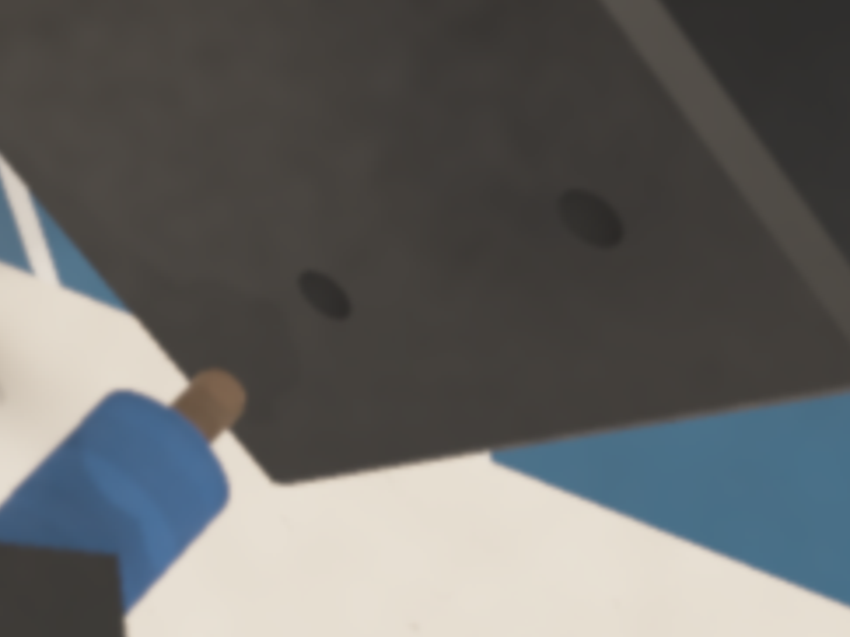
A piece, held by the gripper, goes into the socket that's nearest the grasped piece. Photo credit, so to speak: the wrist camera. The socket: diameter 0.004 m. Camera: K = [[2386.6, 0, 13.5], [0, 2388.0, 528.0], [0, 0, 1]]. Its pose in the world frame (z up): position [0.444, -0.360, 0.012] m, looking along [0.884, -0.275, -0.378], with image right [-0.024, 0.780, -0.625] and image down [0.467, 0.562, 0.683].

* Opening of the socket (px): (324, 295)
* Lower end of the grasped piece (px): (226, 386)
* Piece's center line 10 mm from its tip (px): (122, 496)
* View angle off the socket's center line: 58.7 degrees
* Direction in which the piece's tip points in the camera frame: [0.64, -0.66, 0.40]
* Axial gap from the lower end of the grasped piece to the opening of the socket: 10.6 mm
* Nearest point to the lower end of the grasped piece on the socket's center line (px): (223, 408)
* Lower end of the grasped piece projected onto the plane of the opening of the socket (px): (328, 272)
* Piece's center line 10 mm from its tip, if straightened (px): (124, 500)

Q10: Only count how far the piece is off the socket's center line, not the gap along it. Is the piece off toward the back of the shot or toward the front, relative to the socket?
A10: Toward the front

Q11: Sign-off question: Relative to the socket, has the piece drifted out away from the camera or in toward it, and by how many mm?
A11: In toward the camera, 2.3 mm

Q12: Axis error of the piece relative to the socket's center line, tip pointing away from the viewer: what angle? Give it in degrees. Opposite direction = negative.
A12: 1.5

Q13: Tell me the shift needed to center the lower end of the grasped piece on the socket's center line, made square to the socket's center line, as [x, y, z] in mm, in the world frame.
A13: [2.4, 0.1, 0.0]

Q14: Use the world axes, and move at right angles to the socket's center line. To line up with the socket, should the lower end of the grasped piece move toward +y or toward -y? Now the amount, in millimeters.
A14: 0.1 mm +y

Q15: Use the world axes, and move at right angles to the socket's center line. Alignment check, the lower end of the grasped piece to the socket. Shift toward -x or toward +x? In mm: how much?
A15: 2.4 mm +x
